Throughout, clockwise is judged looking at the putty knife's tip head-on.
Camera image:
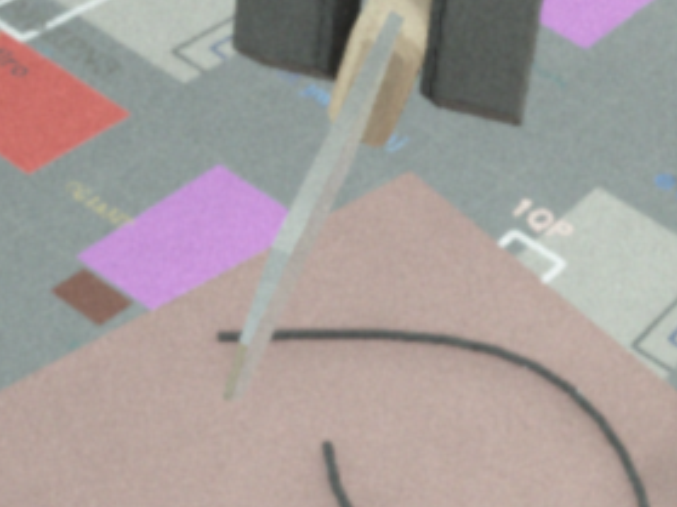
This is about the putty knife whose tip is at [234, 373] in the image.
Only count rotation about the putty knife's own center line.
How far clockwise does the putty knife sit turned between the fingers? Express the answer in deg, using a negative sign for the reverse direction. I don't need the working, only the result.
18.5

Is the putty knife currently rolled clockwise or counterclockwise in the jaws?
clockwise
